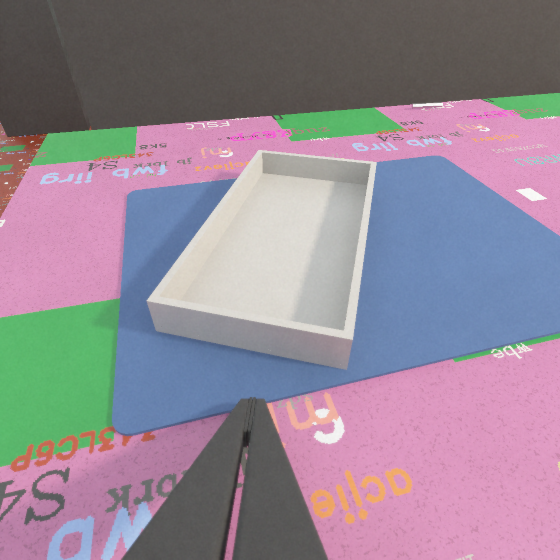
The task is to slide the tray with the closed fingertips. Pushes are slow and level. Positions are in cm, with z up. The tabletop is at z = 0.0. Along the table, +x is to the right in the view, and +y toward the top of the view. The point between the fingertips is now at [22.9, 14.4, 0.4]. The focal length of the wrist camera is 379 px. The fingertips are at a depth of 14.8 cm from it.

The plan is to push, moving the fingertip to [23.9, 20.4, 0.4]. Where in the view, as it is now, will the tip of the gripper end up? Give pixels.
[280, 298]

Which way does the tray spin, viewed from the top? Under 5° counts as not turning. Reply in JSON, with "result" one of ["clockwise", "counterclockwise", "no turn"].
{"result": "no turn"}

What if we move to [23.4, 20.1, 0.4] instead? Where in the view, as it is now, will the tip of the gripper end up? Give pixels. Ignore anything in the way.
[269, 302]
